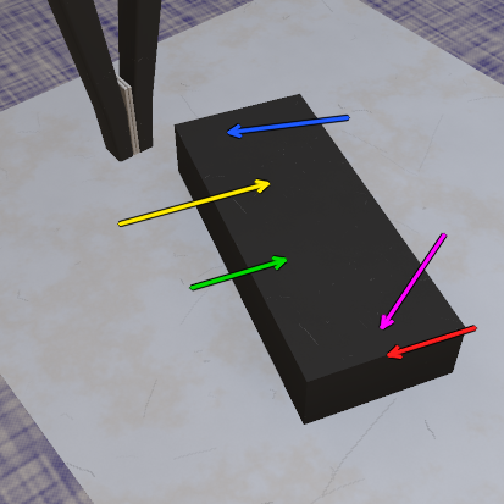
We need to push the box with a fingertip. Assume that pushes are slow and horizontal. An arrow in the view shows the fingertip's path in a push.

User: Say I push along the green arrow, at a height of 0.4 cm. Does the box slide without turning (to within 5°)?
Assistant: Yes
